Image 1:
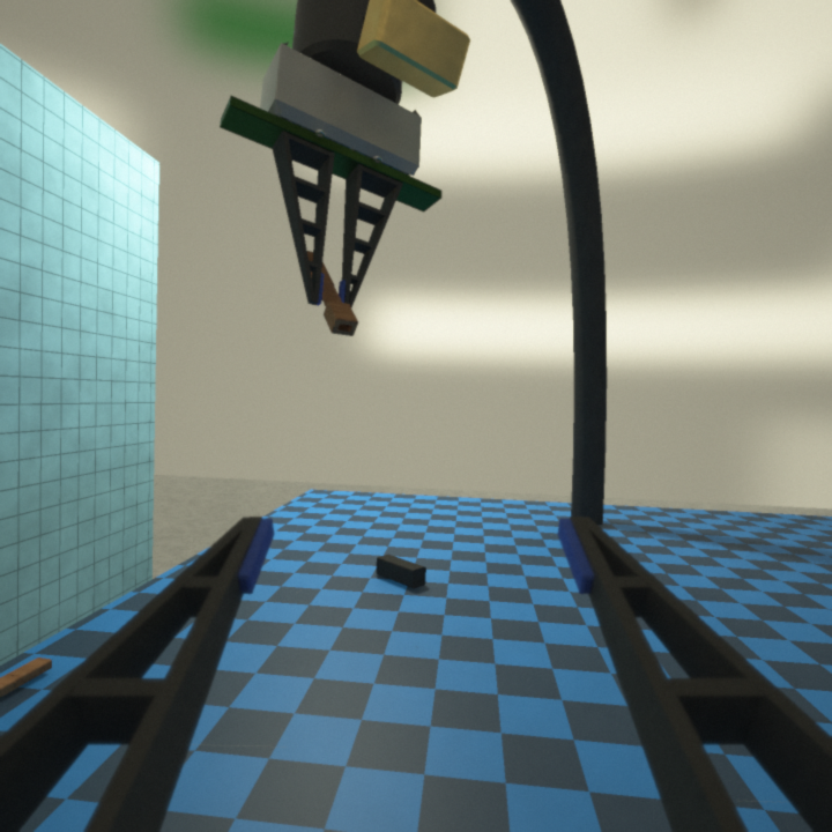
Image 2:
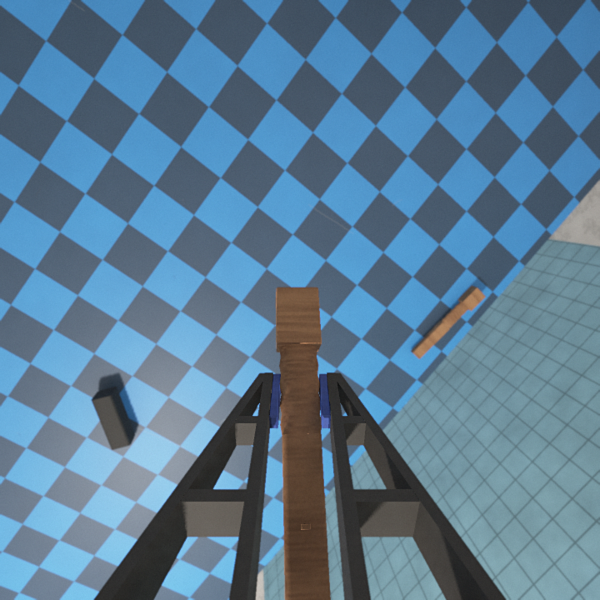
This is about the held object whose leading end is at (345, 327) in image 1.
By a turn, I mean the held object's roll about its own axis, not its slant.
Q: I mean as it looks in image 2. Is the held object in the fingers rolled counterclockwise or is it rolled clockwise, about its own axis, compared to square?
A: Clockwise
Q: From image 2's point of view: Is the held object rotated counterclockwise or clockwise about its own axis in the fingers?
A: Clockwise
